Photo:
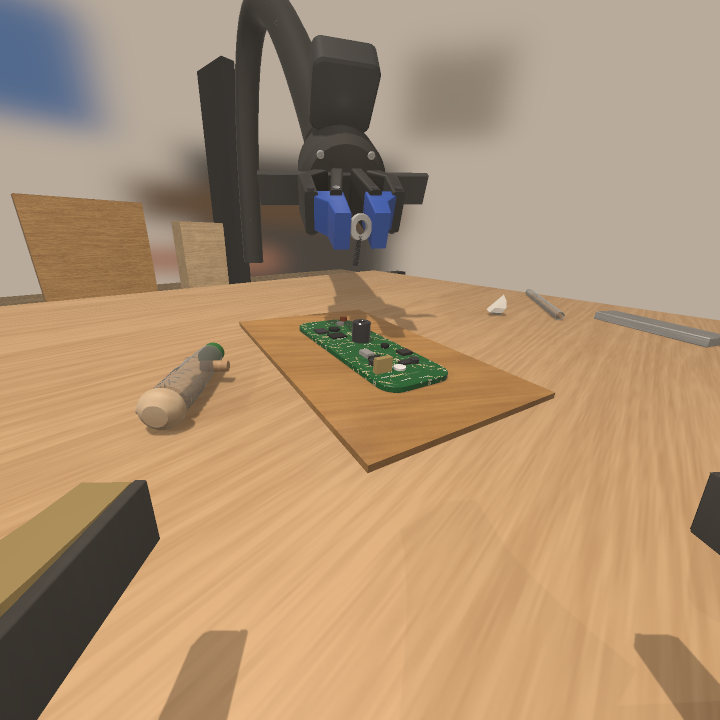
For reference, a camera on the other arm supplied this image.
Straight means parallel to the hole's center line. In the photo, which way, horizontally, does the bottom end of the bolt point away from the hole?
Left
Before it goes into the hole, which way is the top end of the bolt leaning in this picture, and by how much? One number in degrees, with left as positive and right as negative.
-5°
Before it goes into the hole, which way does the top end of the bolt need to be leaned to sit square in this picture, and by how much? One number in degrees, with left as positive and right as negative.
5°
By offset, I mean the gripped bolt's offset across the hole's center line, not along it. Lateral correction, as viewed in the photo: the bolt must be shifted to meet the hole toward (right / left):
Right
